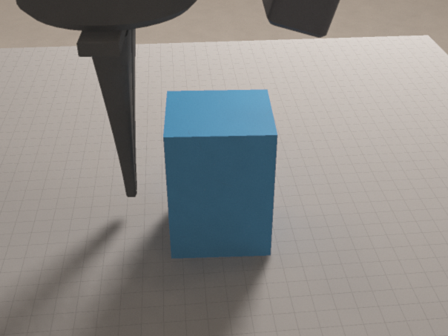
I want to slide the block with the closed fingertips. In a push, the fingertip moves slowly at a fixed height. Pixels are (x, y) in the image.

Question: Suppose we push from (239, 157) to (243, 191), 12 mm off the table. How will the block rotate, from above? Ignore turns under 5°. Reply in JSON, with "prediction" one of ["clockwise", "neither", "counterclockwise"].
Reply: {"prediction": "clockwise"}
